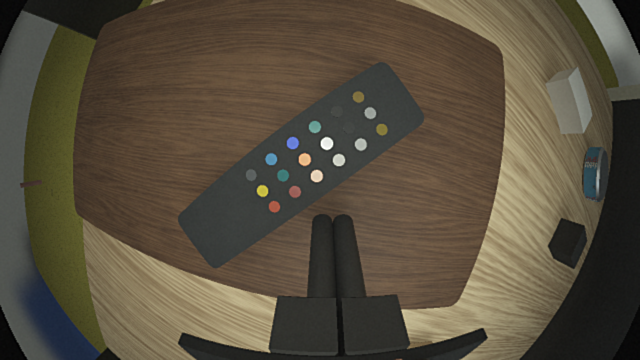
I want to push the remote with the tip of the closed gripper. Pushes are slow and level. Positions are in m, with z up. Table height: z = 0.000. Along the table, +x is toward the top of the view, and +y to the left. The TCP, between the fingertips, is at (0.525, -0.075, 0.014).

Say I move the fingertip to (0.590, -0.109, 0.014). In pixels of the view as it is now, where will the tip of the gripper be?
(386, 125)

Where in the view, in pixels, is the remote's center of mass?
(290, 170)

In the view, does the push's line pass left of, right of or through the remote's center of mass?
Right of it

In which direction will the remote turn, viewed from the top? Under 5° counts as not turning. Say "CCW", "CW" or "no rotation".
CCW
